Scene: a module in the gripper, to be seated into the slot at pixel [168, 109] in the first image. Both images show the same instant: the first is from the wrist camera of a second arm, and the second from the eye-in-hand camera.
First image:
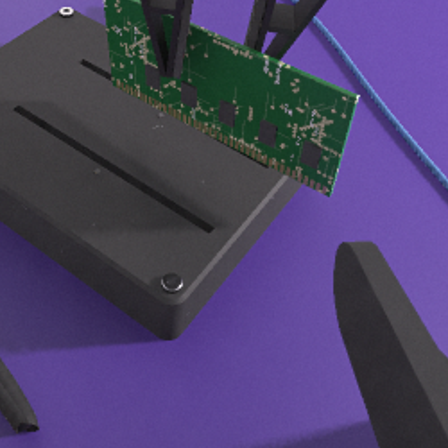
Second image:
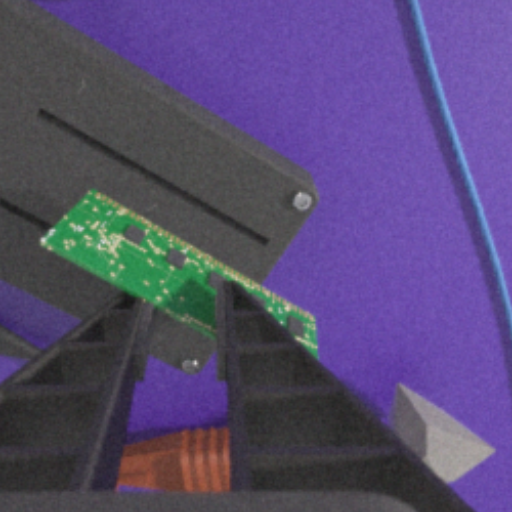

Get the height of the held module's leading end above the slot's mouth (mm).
11.4 mm
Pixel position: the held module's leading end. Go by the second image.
[206, 256]
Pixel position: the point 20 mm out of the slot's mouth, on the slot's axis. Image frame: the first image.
[171, 66]
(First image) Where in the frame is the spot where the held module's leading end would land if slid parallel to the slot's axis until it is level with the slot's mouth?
[209, 159]
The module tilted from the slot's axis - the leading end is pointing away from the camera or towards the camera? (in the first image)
Away
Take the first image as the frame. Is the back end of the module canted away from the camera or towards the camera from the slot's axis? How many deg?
Towards, 2°
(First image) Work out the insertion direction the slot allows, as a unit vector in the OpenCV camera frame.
[-0.05, 0.69, 0.73]
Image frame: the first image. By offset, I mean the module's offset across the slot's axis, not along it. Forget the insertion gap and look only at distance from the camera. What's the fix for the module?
Move it away from the camera.
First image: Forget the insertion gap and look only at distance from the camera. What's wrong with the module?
Too close to the camera.
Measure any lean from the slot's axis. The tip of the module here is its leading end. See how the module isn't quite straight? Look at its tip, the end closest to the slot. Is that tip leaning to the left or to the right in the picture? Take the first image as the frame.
Right
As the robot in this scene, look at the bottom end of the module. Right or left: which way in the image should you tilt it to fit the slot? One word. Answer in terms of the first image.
left
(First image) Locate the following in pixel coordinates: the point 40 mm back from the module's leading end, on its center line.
[218, 36]
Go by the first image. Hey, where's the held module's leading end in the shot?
[213, 135]
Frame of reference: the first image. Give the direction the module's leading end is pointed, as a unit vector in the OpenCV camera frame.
[0.03, 0.67, 0.74]
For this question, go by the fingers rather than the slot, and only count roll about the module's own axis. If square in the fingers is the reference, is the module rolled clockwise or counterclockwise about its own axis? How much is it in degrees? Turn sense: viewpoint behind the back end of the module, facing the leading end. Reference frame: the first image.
Clockwise, 29°
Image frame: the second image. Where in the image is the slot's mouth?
[157, 180]
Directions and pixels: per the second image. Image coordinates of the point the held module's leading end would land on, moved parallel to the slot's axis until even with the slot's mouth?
[208, 243]
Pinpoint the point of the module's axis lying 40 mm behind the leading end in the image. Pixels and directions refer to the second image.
[185, 321]
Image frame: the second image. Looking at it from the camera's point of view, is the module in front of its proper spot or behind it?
behind
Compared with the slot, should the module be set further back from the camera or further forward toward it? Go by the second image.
Further forward
